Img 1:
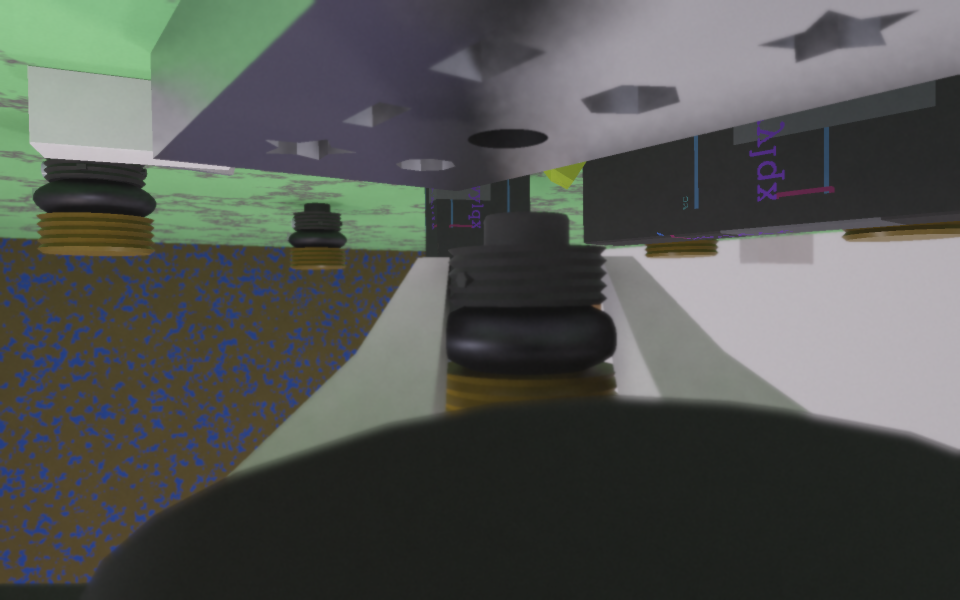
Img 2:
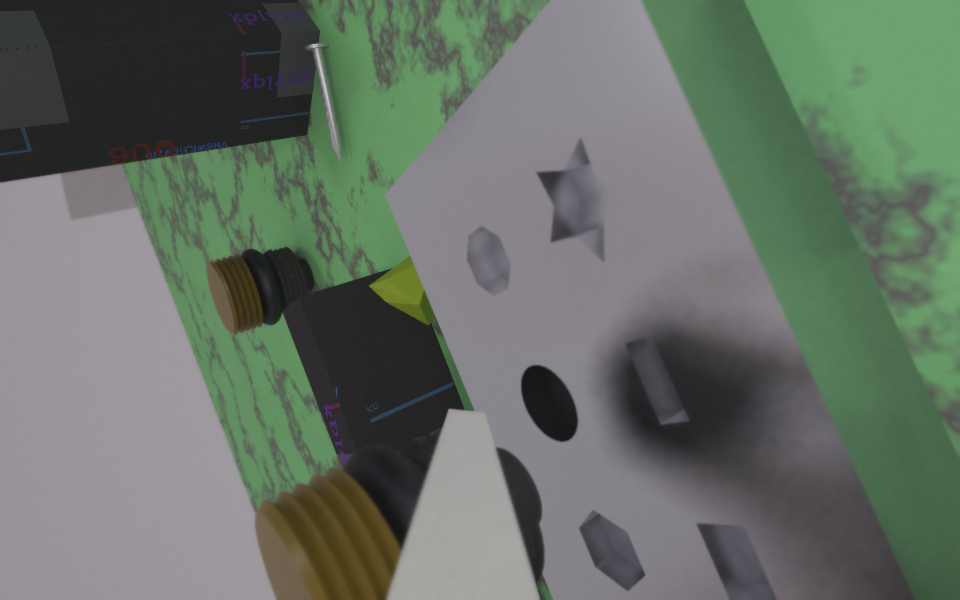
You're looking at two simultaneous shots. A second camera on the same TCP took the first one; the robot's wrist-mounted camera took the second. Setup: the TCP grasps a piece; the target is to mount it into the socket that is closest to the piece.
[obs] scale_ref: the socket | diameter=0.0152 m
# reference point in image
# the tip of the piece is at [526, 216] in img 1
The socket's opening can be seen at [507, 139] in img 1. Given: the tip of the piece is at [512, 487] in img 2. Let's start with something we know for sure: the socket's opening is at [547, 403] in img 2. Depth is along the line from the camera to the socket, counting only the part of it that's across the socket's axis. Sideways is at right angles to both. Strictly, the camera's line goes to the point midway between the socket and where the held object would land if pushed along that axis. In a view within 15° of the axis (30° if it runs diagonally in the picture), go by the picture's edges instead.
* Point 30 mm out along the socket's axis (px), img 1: [509, 298]
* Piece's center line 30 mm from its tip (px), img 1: [527, 389]
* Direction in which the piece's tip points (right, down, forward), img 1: [-0.01, -1.00, -0.02]
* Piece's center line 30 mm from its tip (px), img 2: [348, 587]
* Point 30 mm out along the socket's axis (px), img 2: [409, 476]
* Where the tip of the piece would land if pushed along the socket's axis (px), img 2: [578, 447]
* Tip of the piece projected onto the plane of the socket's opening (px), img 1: [525, 126]
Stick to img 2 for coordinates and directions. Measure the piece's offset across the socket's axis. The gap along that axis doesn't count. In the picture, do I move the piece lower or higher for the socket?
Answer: Move it higher in the picture.
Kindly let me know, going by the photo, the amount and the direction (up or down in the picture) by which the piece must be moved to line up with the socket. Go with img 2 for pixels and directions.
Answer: Up, 9.4 mm
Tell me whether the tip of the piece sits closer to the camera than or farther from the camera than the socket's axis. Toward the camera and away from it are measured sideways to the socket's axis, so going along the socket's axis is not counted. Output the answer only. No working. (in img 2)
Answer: Closer
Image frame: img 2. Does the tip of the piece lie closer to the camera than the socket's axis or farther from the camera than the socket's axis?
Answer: Closer
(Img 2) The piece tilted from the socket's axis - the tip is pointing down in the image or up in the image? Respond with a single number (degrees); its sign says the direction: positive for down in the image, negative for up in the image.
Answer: 0
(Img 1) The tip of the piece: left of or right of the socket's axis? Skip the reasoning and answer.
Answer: Right
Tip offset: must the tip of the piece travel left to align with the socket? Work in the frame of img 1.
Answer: Yes
